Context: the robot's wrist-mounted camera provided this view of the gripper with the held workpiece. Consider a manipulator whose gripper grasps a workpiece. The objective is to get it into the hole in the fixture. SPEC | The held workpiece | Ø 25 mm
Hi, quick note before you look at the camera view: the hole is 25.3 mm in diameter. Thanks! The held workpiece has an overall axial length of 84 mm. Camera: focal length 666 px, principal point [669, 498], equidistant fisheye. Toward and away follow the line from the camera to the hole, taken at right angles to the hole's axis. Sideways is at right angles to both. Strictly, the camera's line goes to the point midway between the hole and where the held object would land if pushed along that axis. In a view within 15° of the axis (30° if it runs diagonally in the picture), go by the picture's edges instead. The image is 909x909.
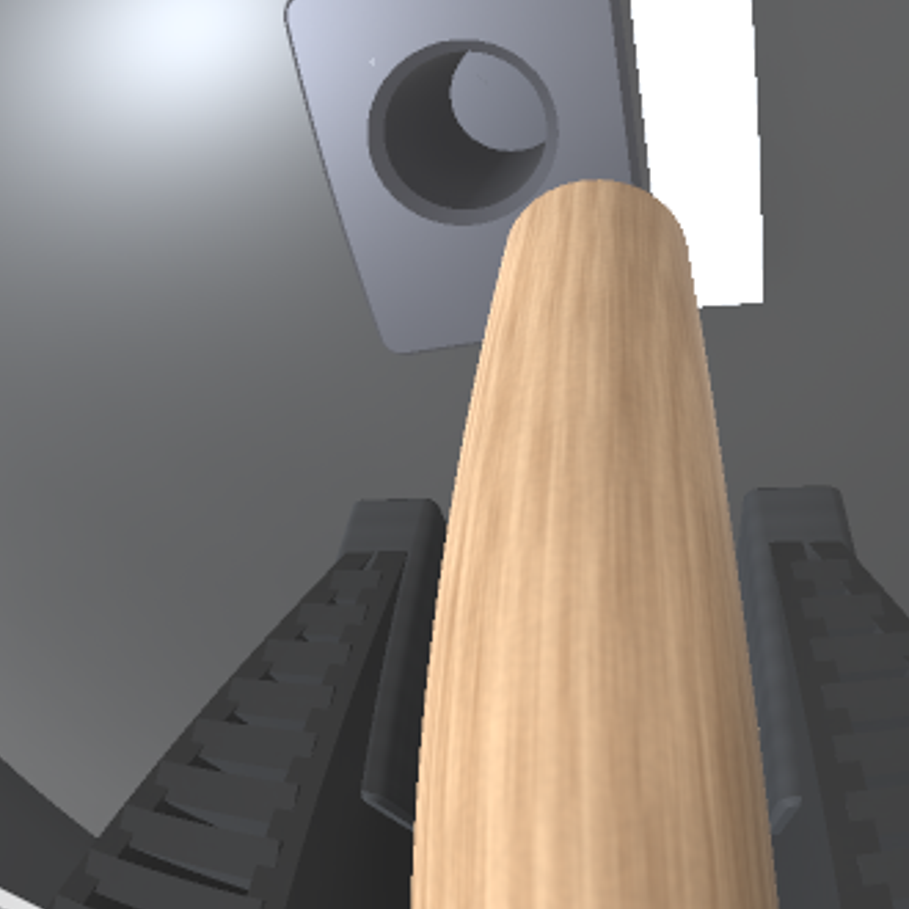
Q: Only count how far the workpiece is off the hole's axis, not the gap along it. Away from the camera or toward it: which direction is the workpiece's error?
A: Away from the camera.
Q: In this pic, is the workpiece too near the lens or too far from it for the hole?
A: Too far
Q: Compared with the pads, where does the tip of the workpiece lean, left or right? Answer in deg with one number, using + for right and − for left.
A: -2
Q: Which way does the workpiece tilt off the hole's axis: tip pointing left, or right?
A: left
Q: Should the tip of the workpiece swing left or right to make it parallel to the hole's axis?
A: right
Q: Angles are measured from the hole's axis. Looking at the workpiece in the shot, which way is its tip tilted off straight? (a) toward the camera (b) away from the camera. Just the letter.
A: a
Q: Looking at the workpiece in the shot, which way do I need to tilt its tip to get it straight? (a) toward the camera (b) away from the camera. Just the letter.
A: b
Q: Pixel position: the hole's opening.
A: [459, 135]
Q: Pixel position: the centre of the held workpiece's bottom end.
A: [596, 261]
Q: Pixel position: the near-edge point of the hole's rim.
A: [498, 61]
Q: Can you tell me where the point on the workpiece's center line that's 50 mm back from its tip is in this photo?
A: [589, 588]
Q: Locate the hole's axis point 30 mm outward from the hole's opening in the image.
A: [390, 197]
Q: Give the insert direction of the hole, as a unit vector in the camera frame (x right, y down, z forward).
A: [-0.03, -0.69, 0.73]
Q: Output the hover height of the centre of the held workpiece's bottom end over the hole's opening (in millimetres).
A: 12.9 mm
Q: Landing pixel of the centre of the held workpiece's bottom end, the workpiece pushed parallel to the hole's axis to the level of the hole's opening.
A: [602, 229]
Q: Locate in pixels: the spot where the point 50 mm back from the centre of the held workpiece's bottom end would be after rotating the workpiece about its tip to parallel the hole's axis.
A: [557, 529]
